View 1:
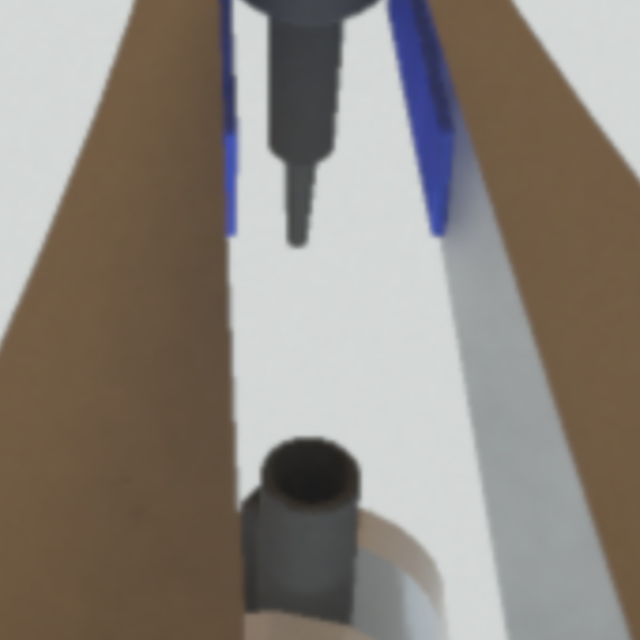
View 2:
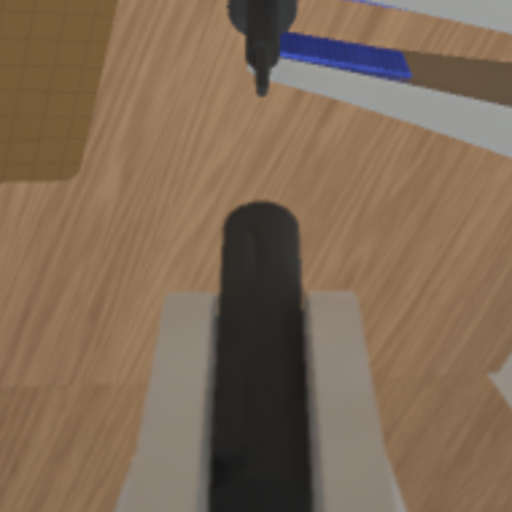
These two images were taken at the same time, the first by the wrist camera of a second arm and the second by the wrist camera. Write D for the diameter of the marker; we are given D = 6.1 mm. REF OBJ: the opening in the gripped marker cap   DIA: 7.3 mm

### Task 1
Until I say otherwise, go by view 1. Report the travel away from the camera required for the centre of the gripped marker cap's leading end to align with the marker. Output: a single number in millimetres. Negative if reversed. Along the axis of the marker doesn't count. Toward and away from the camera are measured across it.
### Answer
0.2

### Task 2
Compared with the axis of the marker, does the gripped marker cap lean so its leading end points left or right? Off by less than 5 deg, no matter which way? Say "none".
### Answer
none

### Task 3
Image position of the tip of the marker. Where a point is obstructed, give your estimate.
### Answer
(297, 241)

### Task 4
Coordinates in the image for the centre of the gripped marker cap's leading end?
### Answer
(311, 472)

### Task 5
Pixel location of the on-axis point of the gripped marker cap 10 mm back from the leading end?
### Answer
(307, 545)

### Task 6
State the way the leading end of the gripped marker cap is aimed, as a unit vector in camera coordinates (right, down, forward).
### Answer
[-0.01, -0.84, -0.54]

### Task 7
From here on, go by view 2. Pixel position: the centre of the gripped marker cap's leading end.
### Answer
(261, 229)

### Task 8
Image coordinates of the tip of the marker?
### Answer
(262, 91)

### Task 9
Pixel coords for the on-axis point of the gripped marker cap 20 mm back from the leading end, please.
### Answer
(260, 361)

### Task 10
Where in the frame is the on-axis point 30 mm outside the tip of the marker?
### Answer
(261, 229)

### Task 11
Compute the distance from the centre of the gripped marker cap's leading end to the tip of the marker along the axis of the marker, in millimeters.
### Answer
27.5

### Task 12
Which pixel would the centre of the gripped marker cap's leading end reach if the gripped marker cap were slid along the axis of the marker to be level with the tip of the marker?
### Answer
(261, 104)

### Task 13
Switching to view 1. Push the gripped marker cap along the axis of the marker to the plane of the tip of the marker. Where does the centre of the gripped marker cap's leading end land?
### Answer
(323, 244)
